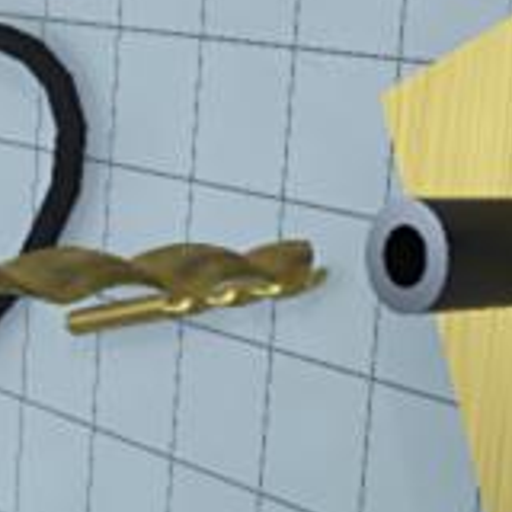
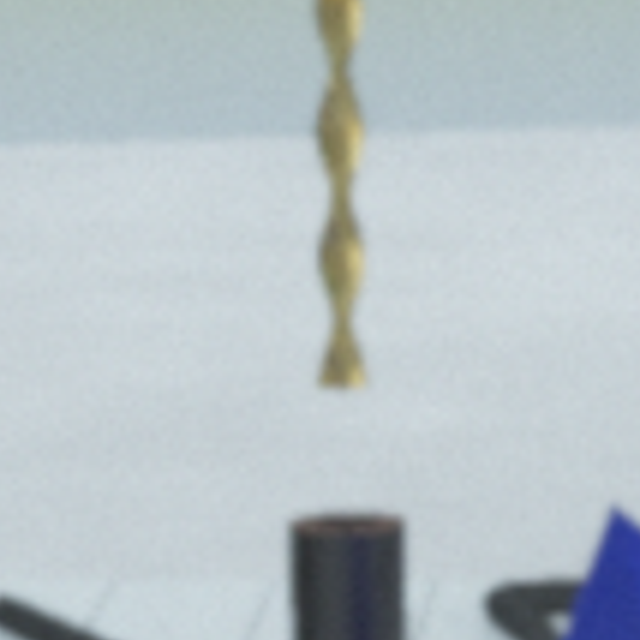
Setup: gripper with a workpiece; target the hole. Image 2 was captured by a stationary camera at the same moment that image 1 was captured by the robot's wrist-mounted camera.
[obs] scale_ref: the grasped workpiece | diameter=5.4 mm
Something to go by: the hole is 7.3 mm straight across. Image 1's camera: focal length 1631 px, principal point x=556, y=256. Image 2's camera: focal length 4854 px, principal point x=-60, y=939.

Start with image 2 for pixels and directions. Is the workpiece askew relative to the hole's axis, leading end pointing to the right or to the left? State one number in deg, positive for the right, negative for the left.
0
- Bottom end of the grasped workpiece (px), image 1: x=304, y=264
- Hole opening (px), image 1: x=405, y=256
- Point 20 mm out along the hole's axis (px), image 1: x=262, y=262
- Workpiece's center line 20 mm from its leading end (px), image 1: x=142, y=272
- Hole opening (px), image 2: x=347, y=521
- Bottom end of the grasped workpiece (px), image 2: x=342, y=388
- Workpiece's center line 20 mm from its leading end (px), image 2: x=340, y=205
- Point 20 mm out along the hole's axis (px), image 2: x=345, y=341
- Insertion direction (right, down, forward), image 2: [0.03, 0.96, 0.26]
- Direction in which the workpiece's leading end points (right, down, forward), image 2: [0.03, 0.96, 0.26]
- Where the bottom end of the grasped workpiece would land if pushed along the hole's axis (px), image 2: x=344, y=523
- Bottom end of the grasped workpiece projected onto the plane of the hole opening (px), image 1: x=408, y=260
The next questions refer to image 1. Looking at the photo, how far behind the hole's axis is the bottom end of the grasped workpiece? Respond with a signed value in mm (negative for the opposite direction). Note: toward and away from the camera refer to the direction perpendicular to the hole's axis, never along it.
-1
